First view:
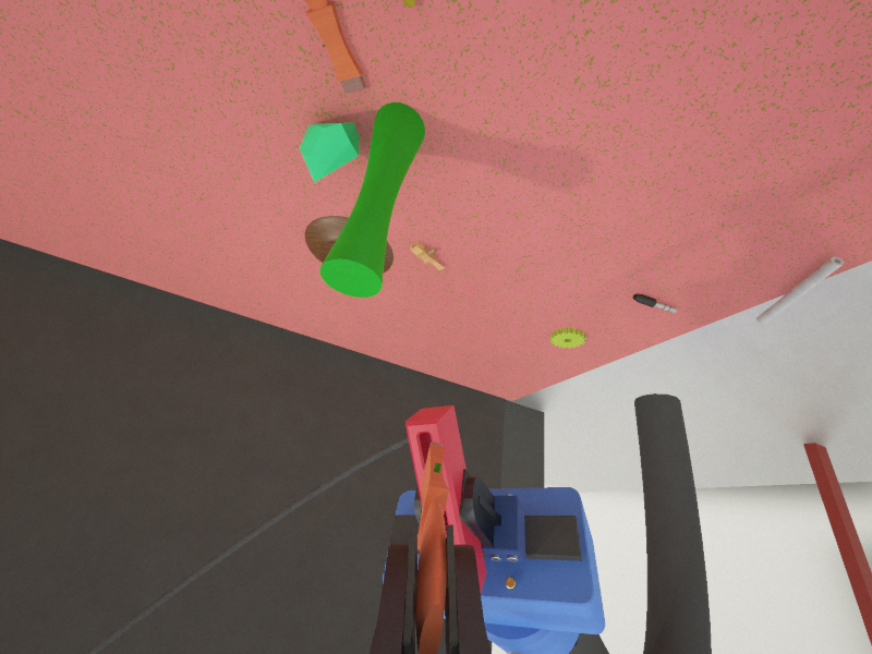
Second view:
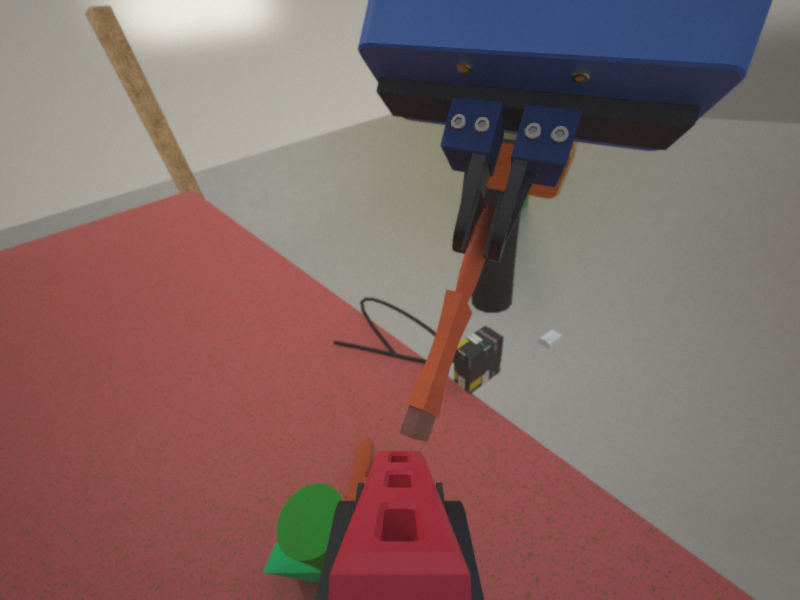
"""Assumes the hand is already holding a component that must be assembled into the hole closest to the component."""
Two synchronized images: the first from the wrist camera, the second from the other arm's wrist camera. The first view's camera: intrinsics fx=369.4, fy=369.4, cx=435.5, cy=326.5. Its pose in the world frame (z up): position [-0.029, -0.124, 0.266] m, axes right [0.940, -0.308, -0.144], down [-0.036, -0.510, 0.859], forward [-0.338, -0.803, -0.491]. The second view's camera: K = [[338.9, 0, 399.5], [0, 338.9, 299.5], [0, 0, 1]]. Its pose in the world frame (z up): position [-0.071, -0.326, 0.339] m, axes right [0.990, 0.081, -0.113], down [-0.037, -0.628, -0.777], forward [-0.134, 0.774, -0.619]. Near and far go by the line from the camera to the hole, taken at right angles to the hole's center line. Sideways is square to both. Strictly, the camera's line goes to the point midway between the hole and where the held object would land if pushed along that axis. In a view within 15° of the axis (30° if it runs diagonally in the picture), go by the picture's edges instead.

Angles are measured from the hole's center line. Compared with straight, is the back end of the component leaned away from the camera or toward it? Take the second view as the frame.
Away from the camera

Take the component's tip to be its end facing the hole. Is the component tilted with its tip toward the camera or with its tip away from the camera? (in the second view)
It's tilted 3° with its tip toward the camera.

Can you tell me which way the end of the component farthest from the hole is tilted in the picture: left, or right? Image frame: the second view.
Right

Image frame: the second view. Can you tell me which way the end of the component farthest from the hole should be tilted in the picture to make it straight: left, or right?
Left

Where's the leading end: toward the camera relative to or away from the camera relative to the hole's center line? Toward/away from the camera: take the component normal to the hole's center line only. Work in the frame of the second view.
toward

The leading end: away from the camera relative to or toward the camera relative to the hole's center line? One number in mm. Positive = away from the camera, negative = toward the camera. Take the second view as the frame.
-1

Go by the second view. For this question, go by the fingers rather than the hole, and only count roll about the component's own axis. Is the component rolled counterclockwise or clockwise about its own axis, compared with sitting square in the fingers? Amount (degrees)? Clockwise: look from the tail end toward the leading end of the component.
12 degrees clockwise

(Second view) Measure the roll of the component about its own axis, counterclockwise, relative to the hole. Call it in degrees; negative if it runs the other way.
-23

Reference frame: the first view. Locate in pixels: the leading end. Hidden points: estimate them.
[432, 460]

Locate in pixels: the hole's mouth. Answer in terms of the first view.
[426, 451]

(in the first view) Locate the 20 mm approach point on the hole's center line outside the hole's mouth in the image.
[407, 473]

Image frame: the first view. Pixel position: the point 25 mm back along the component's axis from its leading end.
[432, 485]

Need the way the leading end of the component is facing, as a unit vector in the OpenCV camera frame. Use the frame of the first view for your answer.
[-0.01, 0.02, 1.00]

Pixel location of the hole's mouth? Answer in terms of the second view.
[399, 457]

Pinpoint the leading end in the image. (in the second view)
[414, 437]

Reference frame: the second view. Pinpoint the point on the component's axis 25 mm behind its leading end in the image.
[439, 362]

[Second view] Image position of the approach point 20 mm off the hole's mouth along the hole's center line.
[399, 390]

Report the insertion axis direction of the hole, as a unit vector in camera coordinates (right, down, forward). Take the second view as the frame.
[0.00, 0.96, -0.27]

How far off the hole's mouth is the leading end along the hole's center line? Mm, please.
6 mm

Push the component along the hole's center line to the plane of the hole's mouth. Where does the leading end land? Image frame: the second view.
[414, 458]

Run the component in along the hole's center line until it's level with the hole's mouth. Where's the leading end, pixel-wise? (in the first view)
[437, 454]

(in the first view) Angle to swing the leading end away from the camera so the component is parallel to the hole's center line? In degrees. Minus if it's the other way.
-17

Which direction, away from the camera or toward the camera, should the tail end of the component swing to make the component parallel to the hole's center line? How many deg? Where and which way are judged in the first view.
17 degrees away
